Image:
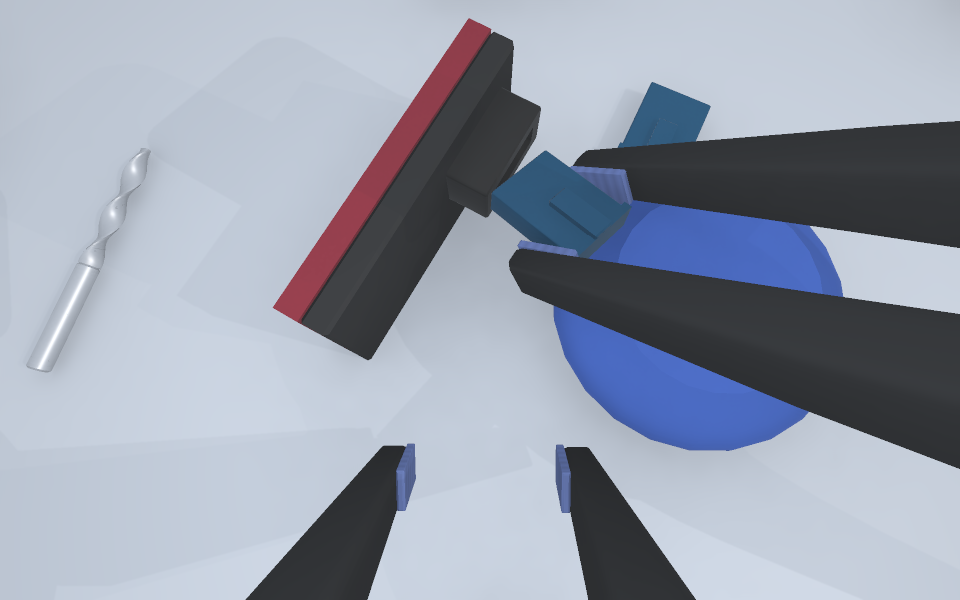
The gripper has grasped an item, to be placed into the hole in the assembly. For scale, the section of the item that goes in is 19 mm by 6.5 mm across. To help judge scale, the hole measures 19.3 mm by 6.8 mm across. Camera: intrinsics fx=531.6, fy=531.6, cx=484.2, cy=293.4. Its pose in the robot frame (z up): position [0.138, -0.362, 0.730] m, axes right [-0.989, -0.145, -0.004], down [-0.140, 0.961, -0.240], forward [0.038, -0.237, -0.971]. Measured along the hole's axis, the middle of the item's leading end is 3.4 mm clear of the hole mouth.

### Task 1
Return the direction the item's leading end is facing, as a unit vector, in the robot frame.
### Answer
[0.80, -0.57, -0.15]
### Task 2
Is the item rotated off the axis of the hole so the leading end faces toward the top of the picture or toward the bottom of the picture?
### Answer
Up
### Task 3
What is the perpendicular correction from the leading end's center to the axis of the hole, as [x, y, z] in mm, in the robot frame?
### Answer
[-1.6, -4.2, -3.5]
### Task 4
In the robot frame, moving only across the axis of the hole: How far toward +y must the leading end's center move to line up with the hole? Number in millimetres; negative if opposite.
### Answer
-4.2
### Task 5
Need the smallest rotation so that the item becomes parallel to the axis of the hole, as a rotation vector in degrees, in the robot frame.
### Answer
[-3, -8, 14]
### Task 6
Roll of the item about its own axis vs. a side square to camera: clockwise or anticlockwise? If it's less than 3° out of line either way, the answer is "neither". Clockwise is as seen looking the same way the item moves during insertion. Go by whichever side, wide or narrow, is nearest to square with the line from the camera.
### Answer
Clockwise
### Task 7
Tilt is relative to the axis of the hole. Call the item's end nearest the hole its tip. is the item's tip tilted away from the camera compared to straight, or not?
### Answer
yes
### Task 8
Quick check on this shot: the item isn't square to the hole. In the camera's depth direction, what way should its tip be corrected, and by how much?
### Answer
Toward the camera, 14°
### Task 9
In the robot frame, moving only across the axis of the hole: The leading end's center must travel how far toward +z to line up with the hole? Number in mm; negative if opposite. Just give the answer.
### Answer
-3.5
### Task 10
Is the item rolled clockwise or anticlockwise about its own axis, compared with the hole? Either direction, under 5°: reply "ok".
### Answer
Clockwise
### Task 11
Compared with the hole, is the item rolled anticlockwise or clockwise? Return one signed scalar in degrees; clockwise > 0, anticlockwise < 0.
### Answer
13
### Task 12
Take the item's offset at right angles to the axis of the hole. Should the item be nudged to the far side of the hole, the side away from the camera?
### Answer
Yes
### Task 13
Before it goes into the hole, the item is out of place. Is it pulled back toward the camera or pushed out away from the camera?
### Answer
Pulled back
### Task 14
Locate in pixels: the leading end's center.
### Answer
(517, 178)
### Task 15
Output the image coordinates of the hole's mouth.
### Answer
(513, 164)
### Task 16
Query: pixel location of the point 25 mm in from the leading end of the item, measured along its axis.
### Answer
(599, 241)
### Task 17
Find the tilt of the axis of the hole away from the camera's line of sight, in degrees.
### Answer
79°
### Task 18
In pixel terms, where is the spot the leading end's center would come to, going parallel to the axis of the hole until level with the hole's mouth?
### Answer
(505, 172)
